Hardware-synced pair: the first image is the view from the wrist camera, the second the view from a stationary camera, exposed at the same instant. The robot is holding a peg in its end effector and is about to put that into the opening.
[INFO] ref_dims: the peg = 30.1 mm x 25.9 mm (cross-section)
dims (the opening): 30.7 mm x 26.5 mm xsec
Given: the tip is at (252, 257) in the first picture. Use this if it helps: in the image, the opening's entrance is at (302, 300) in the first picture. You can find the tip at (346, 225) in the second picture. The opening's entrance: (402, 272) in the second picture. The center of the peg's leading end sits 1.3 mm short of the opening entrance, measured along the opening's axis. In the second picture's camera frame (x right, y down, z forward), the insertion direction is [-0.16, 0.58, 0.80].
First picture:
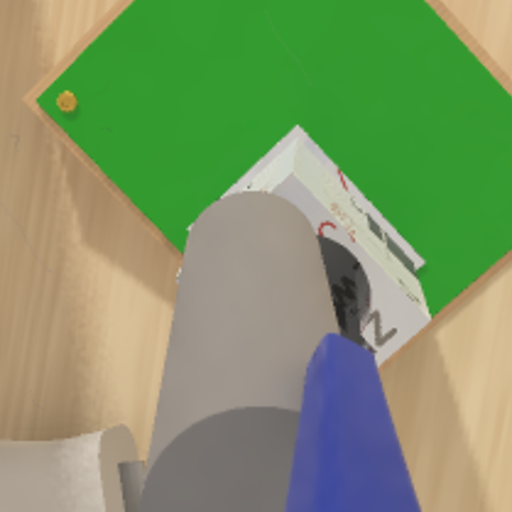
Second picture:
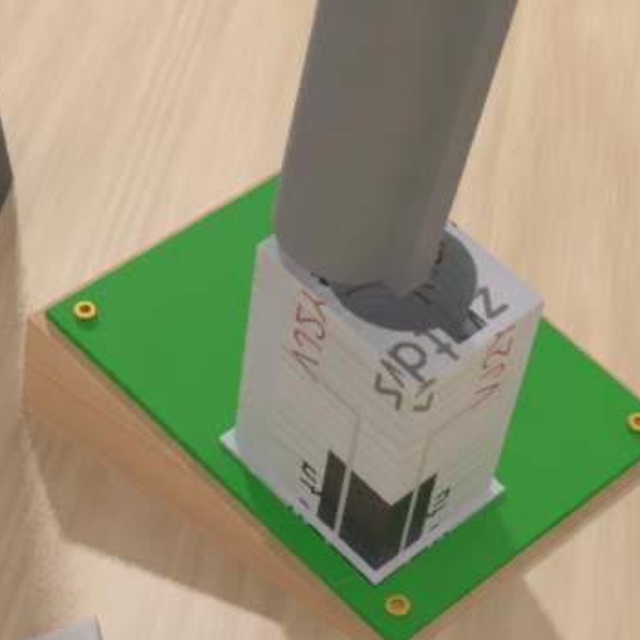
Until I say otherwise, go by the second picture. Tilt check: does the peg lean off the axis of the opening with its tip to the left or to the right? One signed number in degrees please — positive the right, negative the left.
-3
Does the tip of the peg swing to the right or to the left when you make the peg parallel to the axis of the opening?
Right
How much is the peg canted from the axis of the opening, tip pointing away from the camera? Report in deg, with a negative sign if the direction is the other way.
1
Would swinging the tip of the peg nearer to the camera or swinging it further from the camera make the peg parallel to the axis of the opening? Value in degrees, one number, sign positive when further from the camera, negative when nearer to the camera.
-1
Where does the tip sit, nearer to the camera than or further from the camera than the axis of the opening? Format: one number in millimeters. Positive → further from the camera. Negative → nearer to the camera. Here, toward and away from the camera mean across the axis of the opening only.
7.1
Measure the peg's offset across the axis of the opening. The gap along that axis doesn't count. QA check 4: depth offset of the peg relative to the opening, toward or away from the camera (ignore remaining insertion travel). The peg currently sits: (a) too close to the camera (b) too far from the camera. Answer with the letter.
b
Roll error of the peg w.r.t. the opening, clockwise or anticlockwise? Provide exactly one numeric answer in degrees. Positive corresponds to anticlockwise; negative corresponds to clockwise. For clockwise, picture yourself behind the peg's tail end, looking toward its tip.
0
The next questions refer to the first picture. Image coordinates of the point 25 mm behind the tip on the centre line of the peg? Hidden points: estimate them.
(253, 291)
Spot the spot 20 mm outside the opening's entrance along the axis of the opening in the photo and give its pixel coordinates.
(300, 326)
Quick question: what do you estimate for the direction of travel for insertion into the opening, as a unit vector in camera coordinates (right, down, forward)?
[0.09, -0.27, 0.96]
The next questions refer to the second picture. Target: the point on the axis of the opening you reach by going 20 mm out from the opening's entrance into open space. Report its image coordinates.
(418, 190)
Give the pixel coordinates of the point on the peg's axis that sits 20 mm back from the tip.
(367, 145)
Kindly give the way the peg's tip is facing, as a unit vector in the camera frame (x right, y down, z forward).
[-0.21, 0.55, 0.81]
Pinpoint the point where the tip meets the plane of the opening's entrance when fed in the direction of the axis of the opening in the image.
(345, 230)
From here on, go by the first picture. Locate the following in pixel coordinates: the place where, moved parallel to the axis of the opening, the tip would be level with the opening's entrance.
(252, 256)
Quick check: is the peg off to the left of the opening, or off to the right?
It's off to the left.
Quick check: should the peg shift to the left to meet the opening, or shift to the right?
It should shift to the right.
